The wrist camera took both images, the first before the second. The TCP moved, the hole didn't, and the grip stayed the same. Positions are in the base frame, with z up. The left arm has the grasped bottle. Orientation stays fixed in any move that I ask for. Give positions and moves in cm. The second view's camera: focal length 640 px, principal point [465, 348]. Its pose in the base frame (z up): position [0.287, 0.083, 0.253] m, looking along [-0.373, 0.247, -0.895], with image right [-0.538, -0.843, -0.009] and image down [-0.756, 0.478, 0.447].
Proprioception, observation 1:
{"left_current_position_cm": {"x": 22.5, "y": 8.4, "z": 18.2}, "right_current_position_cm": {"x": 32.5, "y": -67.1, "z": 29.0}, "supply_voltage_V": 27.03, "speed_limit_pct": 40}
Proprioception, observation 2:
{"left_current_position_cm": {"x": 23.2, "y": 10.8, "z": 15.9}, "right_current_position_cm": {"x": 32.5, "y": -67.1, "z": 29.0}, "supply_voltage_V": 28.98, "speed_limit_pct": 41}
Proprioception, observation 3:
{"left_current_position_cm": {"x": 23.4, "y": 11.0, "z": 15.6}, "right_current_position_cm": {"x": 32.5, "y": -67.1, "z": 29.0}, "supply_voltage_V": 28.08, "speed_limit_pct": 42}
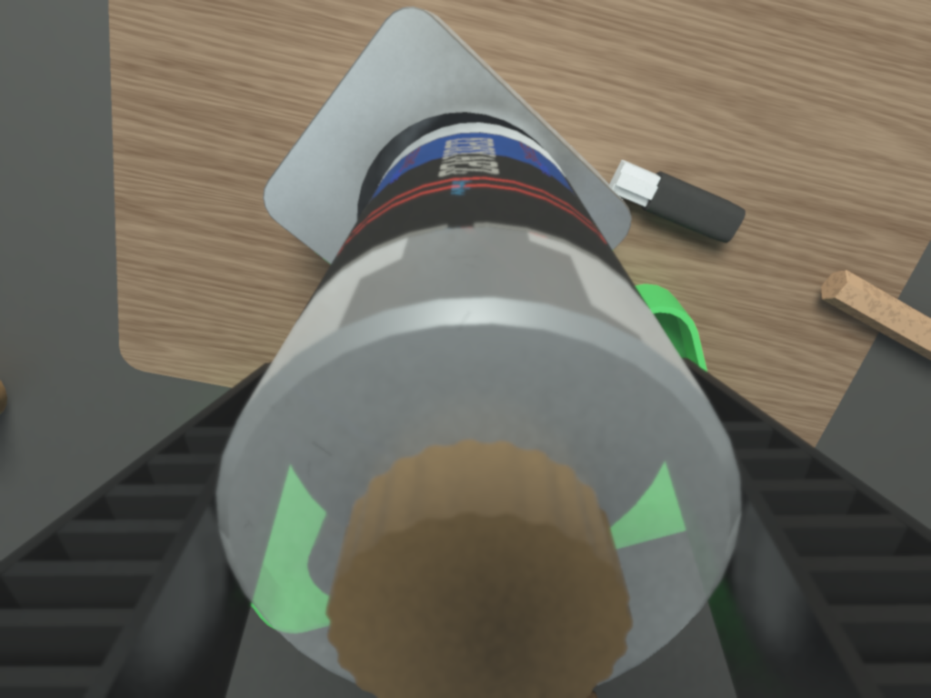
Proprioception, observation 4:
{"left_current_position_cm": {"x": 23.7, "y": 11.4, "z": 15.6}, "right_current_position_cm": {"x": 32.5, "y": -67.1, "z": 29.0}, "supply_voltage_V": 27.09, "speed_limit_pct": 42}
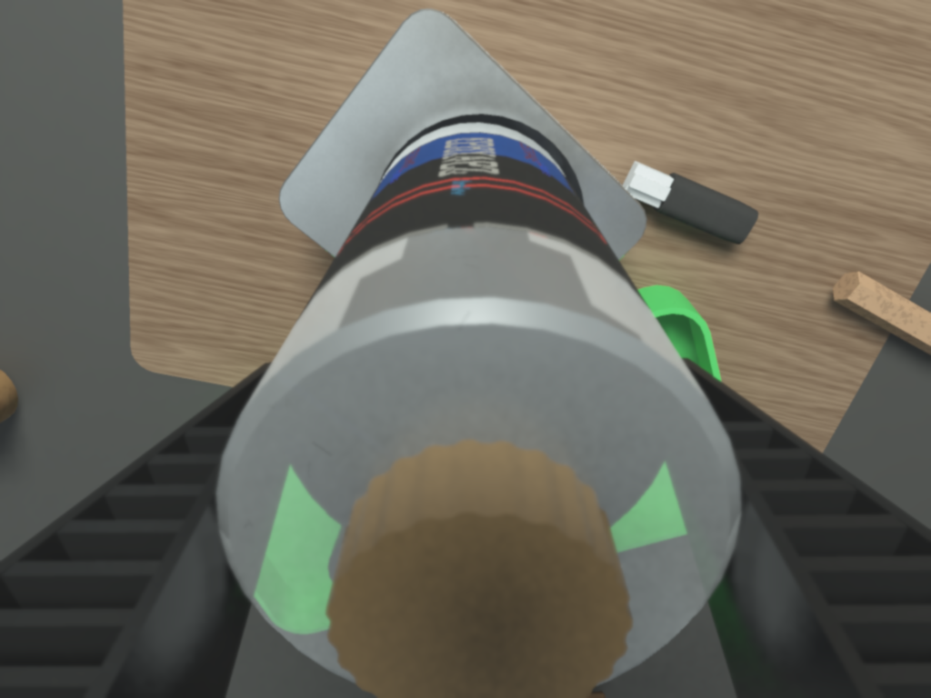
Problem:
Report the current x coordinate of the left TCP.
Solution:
23.7 cm
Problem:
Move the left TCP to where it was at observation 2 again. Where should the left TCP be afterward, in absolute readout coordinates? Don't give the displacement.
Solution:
{"x": 23.2, "y": 10.8, "z": 15.9}
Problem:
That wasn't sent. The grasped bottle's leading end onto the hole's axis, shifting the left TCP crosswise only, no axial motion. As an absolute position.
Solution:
{"x": 23.6, "y": 11.3, "z": 15.6}
